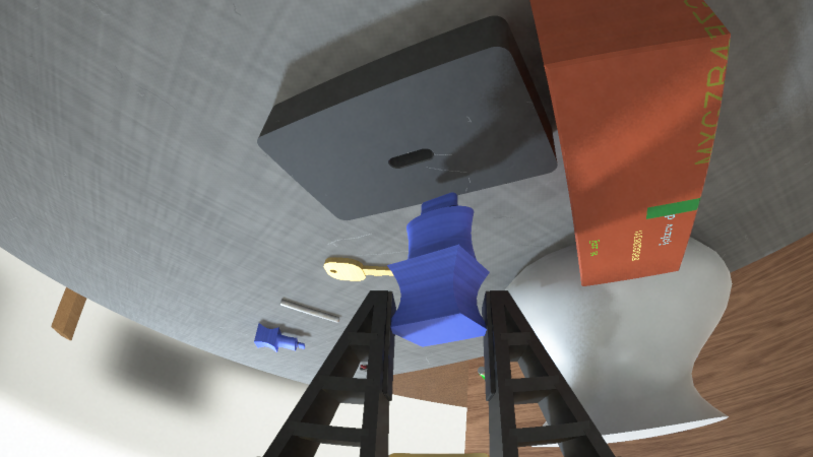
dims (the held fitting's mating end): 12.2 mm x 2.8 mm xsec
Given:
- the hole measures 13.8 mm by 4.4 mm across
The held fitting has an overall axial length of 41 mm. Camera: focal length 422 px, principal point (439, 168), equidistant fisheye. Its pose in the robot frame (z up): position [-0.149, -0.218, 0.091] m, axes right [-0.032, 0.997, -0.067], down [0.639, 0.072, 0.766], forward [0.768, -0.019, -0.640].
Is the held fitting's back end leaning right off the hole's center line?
yes
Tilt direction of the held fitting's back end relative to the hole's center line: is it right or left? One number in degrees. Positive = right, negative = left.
4
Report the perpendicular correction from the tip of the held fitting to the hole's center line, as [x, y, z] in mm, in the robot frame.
[-12.2, -8.7, 0.0]
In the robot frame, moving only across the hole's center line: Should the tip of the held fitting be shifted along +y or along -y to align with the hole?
-y
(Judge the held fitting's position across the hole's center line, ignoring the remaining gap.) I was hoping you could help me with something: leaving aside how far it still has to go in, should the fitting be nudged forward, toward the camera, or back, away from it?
forward
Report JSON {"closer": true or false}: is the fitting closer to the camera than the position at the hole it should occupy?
{"closer": false}
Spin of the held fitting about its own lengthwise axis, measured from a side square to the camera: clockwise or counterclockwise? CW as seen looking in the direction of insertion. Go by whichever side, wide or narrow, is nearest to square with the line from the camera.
counterclockwise
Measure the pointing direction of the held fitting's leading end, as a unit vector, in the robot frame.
[0.02, -0.07, -1.00]
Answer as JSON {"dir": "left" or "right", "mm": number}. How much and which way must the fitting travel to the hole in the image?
{"dir": "left", "mm": 9.4}
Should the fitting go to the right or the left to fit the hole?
It should go to the left.
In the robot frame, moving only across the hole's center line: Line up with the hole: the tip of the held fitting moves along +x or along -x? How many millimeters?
-x, 12.2 mm
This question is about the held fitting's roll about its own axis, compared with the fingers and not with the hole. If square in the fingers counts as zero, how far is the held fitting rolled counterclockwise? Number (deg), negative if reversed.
31
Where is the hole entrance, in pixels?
(411, 158)
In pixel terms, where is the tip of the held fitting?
(439, 199)
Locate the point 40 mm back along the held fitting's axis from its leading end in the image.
(439, 329)
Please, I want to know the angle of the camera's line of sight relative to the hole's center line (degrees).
49°
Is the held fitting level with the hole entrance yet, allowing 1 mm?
no
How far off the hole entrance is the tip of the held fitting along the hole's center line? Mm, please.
4.6 mm
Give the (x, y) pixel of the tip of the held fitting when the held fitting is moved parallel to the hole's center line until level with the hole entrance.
(440, 187)
